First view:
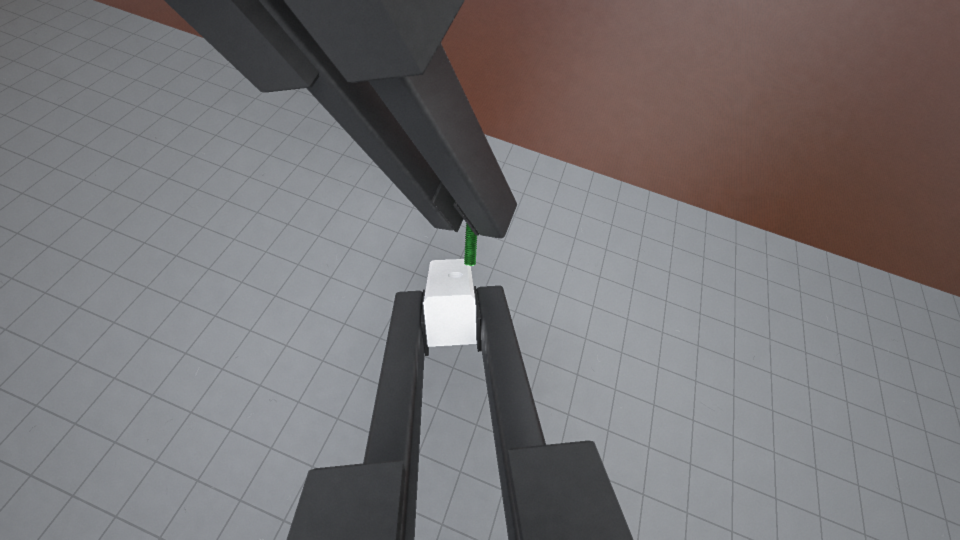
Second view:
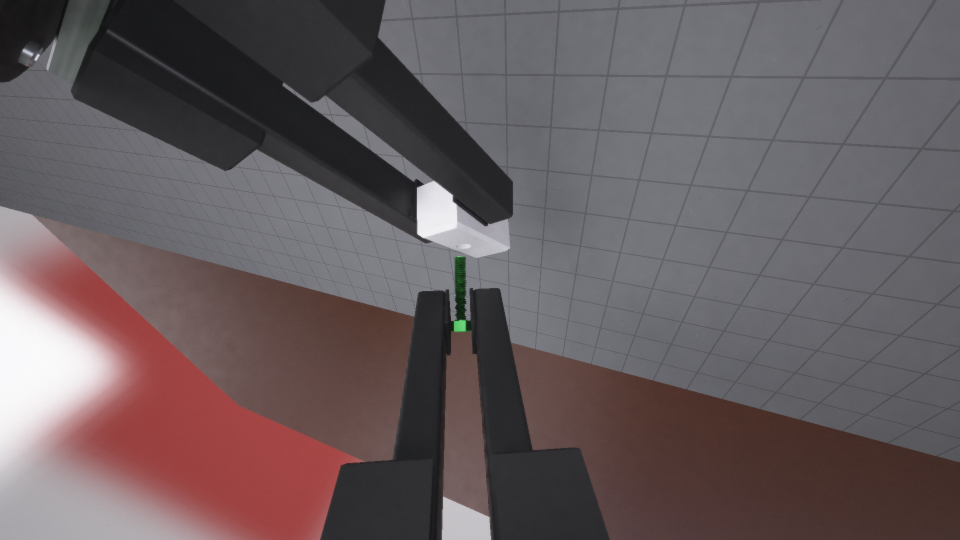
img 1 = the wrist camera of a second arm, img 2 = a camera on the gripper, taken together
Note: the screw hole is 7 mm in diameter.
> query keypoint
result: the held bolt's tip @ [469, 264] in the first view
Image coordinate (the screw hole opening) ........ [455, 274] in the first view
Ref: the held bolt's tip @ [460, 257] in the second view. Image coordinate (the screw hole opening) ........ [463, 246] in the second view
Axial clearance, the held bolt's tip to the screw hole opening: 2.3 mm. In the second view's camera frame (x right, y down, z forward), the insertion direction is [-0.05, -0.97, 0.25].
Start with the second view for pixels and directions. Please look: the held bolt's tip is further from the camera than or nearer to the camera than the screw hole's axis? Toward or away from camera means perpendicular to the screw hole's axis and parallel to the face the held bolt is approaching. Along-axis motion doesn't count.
further

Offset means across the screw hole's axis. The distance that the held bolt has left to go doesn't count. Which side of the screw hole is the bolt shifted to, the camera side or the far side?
The far side, 9.8 mm.

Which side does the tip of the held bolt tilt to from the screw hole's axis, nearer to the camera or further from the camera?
nearer
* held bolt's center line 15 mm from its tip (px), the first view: [471, 233]
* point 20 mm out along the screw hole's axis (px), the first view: [453, 233]
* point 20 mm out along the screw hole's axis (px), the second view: [465, 288]
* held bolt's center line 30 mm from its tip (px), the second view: [460, 319]
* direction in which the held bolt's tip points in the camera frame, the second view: [-0.02, -0.99, 0.14]
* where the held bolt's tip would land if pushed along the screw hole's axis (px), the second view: [459, 252]
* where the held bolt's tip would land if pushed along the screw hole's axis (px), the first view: [469, 268]

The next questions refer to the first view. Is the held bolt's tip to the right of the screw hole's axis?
yes

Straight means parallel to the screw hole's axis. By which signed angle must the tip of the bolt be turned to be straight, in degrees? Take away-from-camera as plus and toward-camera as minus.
+4°

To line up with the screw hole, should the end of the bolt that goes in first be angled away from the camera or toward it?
away

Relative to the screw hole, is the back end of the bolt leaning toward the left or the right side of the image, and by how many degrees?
Toward the right side, 5 degrees

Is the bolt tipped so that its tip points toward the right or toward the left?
Its tip points toward the left.
